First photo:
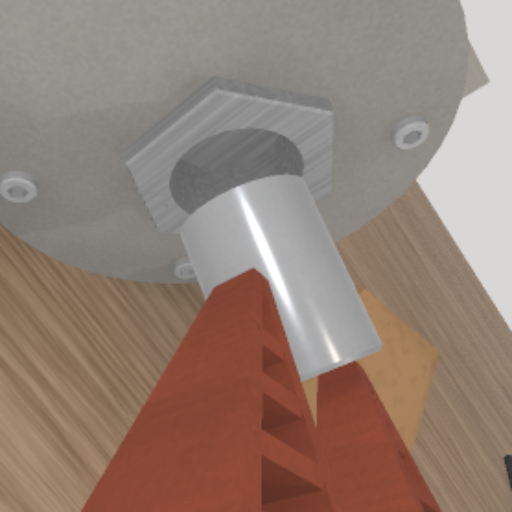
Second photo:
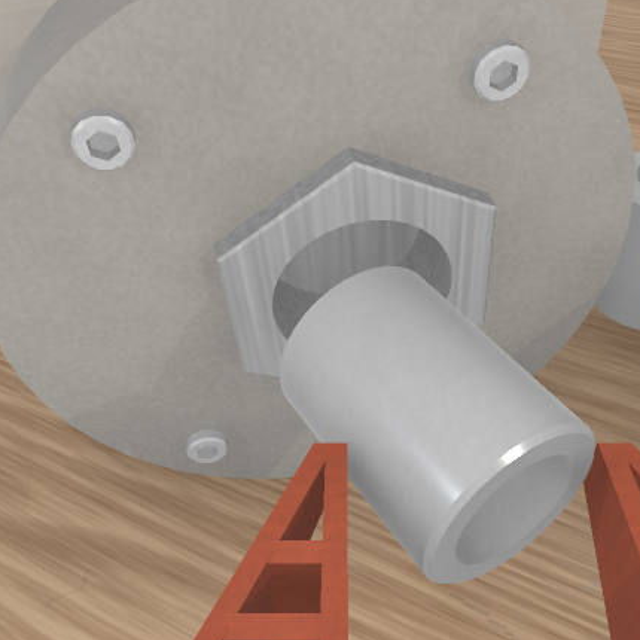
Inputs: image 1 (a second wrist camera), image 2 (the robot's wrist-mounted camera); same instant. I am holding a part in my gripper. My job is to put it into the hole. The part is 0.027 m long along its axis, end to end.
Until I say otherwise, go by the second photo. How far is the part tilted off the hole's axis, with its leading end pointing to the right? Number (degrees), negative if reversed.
-20
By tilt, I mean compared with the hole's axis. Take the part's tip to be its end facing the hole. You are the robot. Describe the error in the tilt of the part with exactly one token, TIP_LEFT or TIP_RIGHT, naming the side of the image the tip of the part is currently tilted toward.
TIP_LEFT
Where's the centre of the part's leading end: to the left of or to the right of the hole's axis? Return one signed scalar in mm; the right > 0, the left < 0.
-2.4
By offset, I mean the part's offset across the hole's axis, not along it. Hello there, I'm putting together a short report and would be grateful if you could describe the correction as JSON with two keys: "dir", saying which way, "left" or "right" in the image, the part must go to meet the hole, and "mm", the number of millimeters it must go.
{"dir": "right", "mm": 2.4}
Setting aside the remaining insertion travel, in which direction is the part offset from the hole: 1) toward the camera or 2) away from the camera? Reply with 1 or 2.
1
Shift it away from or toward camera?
Away
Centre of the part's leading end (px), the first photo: x=242, y=211
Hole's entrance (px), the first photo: x=236, y=180
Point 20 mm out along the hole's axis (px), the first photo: x=259, y=279
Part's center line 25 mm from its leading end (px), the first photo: x=308, y=362
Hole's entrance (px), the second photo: x=363, y=295
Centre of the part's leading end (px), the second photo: x=358, y=343
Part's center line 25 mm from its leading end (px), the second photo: x=500, y=495
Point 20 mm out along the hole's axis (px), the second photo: x=405, y=417
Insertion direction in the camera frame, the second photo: [-0.20, -0.72, 0.67]
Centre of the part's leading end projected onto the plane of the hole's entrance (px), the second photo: x=342, y=292
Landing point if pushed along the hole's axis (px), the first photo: x=233, y=168
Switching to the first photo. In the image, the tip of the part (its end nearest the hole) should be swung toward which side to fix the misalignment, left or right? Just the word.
right
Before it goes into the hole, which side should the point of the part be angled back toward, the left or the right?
It should be angled back toward the right.
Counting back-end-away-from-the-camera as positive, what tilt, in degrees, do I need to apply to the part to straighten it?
-18 degrees
